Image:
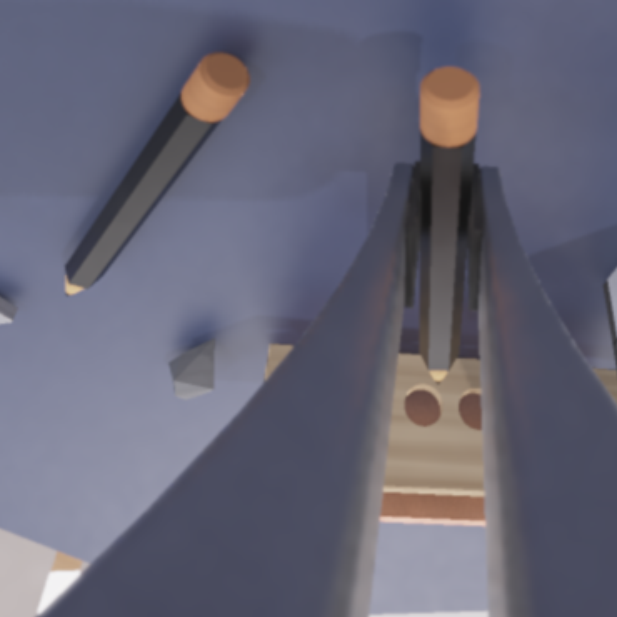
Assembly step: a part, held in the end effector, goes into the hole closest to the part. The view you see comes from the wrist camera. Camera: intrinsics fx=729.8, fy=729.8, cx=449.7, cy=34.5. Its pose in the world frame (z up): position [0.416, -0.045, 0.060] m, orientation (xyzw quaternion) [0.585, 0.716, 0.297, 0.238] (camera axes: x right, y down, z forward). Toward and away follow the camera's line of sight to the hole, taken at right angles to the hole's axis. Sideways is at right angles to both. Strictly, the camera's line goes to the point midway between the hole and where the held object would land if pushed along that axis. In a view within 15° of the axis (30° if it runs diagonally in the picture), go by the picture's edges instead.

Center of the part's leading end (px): (438, 382)
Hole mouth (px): (423, 405)
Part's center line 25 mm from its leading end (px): (439, 338)
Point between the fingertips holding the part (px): (445, 197)
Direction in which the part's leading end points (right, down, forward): [-0.03, 0.76, 0.65]
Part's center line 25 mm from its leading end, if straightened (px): (457, 345)
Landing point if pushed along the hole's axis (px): (424, 408)
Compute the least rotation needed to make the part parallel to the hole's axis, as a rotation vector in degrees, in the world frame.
[0, 4, -10]
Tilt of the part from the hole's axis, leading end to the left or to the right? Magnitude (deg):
11 degrees right
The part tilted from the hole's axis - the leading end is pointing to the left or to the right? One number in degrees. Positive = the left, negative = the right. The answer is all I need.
-11
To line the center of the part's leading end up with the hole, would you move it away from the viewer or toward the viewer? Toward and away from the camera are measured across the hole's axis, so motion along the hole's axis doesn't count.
Away
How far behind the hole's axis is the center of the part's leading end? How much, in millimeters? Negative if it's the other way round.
-0.8
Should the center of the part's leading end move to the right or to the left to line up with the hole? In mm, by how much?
0.7 mm left
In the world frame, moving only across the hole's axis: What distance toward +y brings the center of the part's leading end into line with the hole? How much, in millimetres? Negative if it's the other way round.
-0.2
